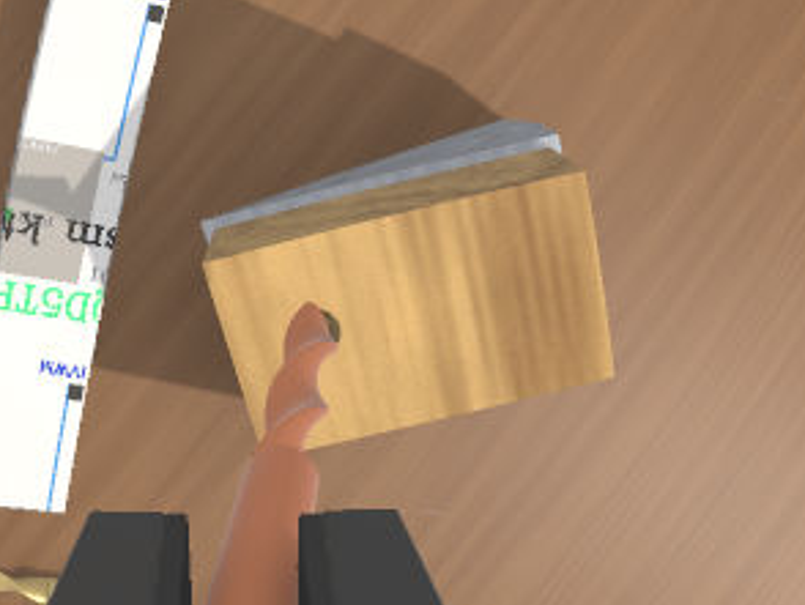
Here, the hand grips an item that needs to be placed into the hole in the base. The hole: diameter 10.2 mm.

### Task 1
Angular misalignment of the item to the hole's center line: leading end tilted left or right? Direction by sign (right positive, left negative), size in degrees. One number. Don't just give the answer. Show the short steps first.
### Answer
Leading end at (315, 325)
50 mm back along its center line: (286, 456)
If it were straight, that would be at (318, 455)
The difference has a component of 32.2 px left
At about 7.21 px/mm, that's 32.2 / 7.21 = 4.5 mm
Its back end leans asin(4.5 / 50) = 5° that way, so its leading end points right
Final answer: 5

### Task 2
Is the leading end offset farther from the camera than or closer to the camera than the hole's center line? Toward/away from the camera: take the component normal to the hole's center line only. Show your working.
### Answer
Leading end at (315, 325), hole at (315, 332)
Gap along the axis ≈ 7.6 mm
Pushed straight in, it lands at (314, 311)
Its miss has a component of 21.2 px closer to the camera
Scale that way ≈ 4.71 px/mm
Offset = 21.2 / 4.71 = 4.5 mm
Final answer: Closer

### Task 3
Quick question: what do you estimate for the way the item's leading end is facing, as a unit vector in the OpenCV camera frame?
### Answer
[0.14, -0.41, 0.90]

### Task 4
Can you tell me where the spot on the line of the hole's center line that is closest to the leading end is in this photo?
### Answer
(315, 347)
